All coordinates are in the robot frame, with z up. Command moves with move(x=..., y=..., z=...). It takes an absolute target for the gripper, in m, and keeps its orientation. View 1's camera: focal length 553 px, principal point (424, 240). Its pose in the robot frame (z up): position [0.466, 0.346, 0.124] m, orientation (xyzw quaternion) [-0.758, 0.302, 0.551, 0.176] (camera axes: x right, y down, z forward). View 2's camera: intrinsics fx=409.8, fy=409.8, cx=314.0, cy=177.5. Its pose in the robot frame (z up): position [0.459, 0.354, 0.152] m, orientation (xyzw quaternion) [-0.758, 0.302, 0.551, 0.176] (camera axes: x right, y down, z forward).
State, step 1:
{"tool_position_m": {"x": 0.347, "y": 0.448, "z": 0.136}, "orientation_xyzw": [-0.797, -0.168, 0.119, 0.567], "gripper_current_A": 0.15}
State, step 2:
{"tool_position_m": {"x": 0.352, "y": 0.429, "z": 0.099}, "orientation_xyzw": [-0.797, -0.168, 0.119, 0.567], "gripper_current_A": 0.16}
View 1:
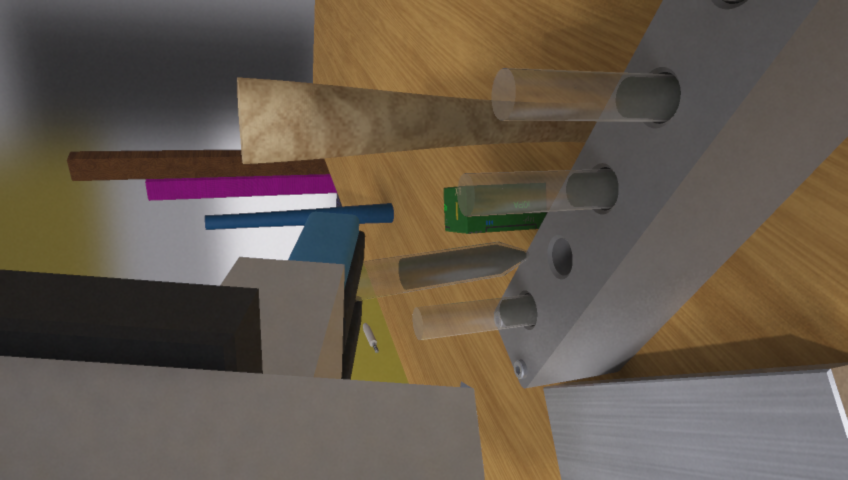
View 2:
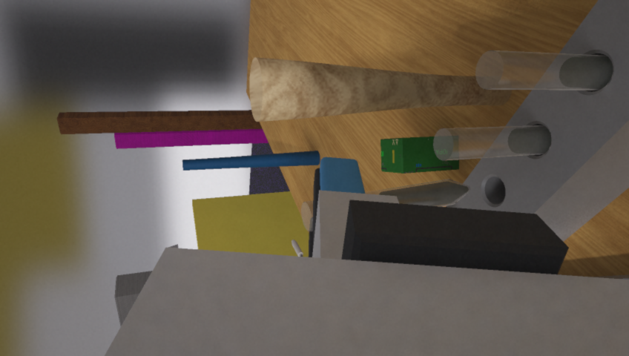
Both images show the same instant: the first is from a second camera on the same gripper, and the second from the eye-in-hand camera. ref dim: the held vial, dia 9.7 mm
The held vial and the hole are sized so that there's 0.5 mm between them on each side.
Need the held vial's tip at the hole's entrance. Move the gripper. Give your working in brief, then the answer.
Now at {"x": 0.352, "y": 0.429, "z": 0.099}
Move by {"x": 0.002, "y": -0.003, "z": -0.008}
x: 0.352 + 0.002 = 0.354
y: 0.429 - 0.003 = 0.426
z: 0.099 - 0.008 = 0.091
Answer: move(x=0.354, y=0.426, z=0.091)

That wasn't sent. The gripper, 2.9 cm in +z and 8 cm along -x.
move(x=0.272, y=0.429, z=0.128)
